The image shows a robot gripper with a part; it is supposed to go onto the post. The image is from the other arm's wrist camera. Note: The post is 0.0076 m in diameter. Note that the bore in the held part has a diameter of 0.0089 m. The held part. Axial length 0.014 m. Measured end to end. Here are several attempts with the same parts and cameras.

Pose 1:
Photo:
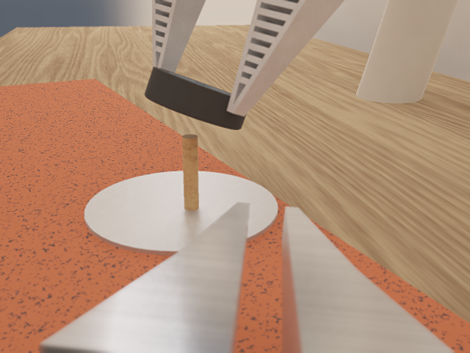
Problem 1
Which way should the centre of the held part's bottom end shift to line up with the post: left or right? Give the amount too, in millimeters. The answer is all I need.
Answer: Left, 2 mm
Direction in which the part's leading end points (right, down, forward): [-0.34, 0.92, 0.18]

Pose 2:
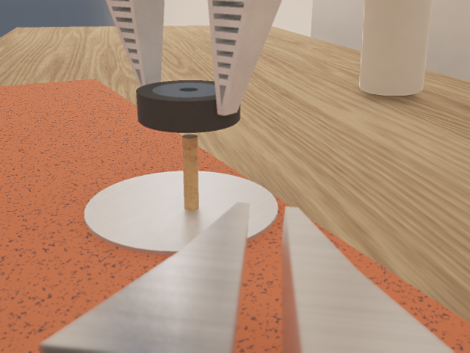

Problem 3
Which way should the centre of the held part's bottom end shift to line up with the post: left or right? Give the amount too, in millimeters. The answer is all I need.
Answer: 0 mm
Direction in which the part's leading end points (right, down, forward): [-0.01, 0.93, 0.36]

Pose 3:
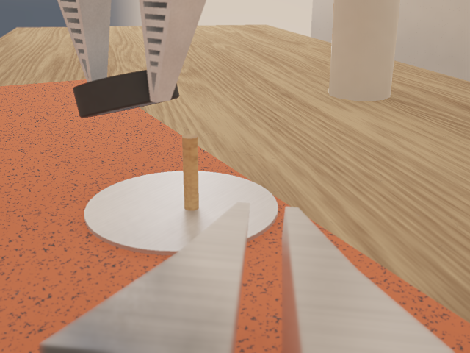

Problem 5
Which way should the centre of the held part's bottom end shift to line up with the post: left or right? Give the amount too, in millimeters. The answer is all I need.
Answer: Right, 27 mm
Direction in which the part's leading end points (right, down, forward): [0.21, 0.97, 0.14]

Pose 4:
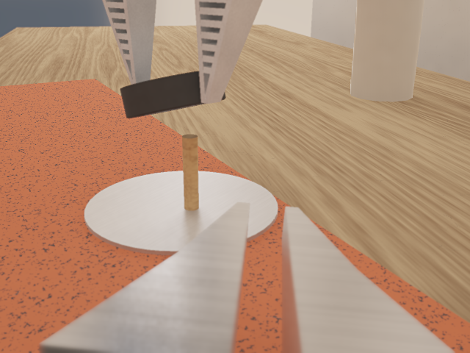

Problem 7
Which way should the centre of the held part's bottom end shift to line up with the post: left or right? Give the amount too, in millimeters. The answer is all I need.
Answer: Right, 6 mm
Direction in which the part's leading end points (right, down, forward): [0.19, 0.97, 0.14]

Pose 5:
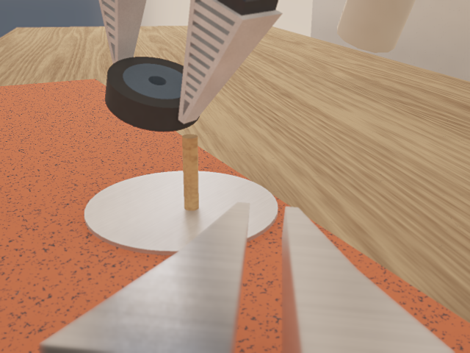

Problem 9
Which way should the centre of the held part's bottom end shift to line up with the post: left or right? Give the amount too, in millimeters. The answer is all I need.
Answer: Right, 17 mm
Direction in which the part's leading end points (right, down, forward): [-0.24, 0.76, 0.60]

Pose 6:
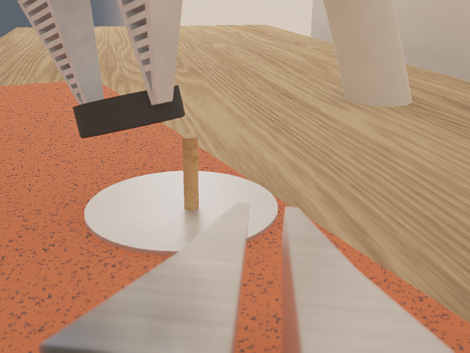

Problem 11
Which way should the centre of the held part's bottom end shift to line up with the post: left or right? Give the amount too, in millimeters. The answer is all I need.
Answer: Right, 26 mm
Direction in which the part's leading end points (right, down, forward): [0.21, 0.97, 0.15]

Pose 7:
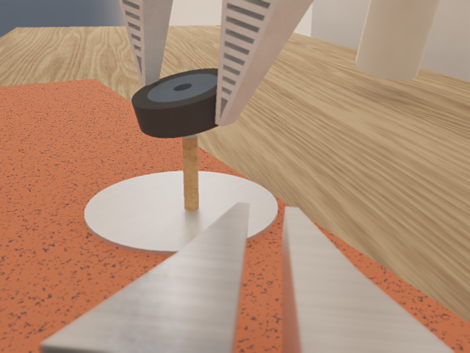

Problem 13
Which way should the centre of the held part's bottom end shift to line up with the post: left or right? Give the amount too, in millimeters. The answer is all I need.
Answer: 0 mm
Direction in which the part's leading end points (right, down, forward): [0.20, 0.86, 0.48]

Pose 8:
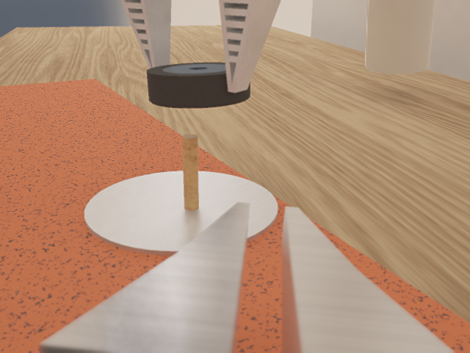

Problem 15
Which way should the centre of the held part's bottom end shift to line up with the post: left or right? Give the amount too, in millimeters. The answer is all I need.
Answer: Left, 5 mm
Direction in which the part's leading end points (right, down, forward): [0.03, 0.94, 0.33]
